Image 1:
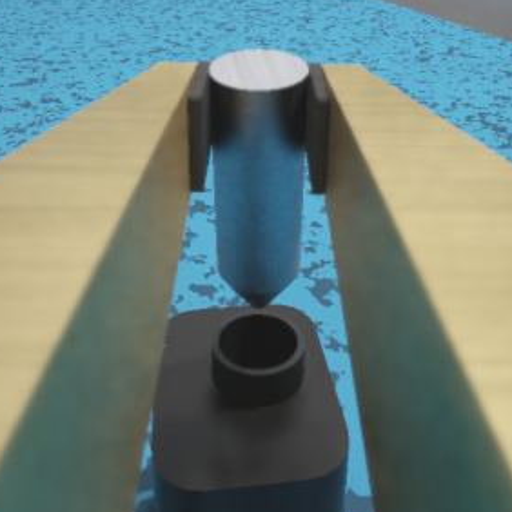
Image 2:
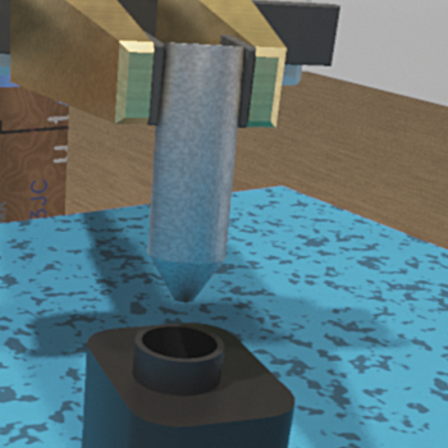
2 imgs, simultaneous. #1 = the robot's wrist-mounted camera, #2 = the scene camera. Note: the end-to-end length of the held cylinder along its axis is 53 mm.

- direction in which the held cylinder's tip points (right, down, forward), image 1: [0.00, 0.89, 0.47]
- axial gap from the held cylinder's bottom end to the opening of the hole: 10.2 mm
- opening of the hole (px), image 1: (258, 340)
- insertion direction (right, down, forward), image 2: [-0.07, 0.90, 0.44]
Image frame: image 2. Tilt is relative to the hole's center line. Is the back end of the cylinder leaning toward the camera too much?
No
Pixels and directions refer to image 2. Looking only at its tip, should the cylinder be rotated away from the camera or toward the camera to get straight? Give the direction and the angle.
Away from the camera, 7.1°
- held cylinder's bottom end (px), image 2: (183, 299)
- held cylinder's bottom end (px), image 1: (258, 300)
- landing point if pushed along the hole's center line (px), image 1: (258, 340)
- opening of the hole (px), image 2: (179, 342)
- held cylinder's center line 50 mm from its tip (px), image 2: (201, 60)
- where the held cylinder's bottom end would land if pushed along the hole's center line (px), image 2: (179, 342)
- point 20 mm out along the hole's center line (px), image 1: (259, 260)
